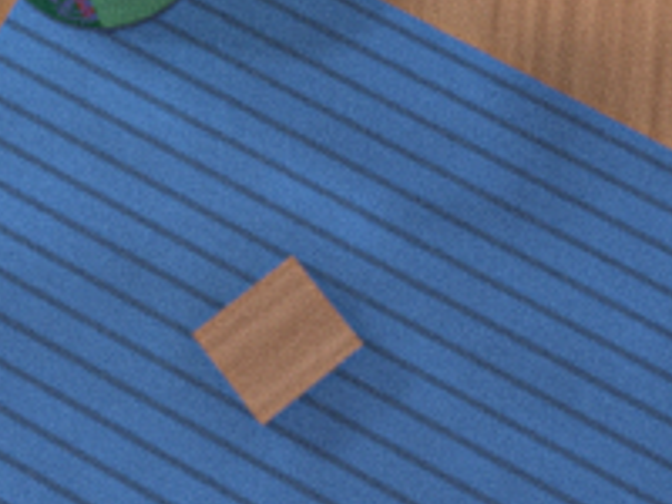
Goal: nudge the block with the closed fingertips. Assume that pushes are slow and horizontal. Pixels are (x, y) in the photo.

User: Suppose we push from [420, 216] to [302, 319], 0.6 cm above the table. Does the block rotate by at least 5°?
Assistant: No
